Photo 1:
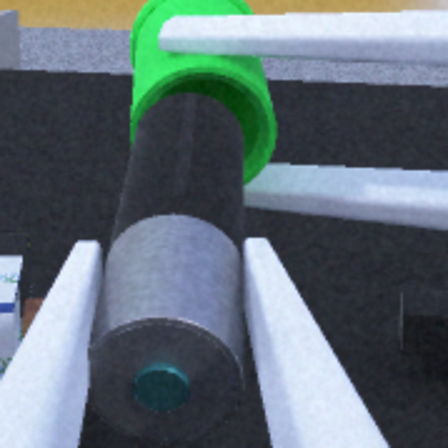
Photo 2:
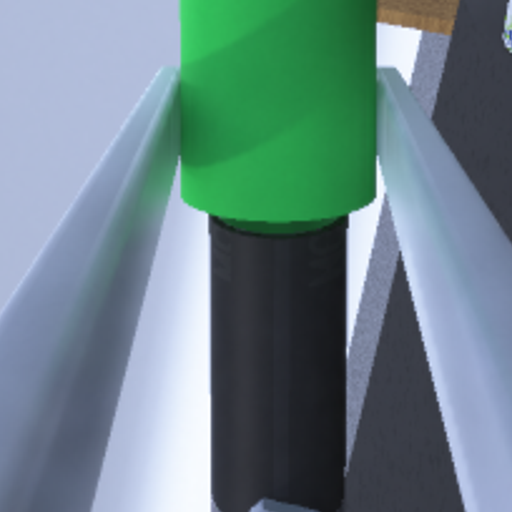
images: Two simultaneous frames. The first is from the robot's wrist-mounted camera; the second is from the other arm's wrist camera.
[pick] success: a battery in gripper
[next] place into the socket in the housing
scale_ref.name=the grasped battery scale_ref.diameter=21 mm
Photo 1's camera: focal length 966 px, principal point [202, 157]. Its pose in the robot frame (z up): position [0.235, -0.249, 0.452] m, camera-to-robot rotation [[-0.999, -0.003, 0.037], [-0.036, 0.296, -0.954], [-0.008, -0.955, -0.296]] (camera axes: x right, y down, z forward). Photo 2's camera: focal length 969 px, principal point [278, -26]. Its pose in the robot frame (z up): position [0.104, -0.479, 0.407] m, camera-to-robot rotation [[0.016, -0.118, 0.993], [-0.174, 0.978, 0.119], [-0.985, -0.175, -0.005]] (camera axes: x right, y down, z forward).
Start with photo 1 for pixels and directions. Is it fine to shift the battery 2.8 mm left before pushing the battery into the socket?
No. That move goes the wrong way. Swing the battery's tail end 4° right, pivoting on its tip. Move the battery 2.8 mm right. Then guide it straight in.
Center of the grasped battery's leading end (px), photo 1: [189, 142]
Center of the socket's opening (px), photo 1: [203, 134]
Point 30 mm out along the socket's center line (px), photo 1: [210, 212]
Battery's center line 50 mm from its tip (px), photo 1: [172, 293]
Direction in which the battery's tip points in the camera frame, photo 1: [0.04, -0.46, 0.89]
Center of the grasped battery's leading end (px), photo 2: [278, 209]
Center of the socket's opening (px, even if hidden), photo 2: [278, 192]
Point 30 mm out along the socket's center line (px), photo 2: [278, 391]
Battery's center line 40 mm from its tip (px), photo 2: [278, 457]
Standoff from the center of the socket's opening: 3.4 mm
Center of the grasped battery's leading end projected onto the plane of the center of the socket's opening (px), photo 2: [278, 187]
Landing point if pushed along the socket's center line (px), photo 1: [189, 134]

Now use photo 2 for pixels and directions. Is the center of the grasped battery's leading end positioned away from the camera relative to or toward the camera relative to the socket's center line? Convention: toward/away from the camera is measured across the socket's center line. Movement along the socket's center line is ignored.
Away
